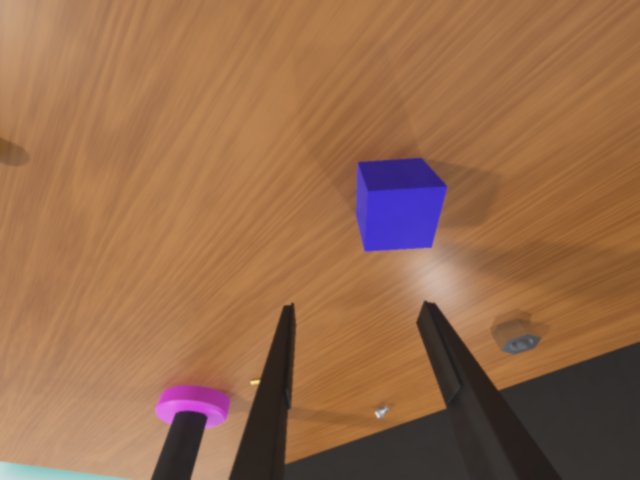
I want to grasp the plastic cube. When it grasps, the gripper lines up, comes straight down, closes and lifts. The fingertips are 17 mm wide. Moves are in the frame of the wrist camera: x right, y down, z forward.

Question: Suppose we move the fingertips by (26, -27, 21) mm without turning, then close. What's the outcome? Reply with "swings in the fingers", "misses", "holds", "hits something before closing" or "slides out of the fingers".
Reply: misses

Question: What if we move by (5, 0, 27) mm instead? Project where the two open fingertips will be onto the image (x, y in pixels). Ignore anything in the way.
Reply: (307, 300) and (410, 299)

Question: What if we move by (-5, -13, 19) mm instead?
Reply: (289, 281) and (397, 279)

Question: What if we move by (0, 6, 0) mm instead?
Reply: (295, 325) and (419, 323)

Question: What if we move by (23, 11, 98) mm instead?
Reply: (332, 294) and (402, 293)
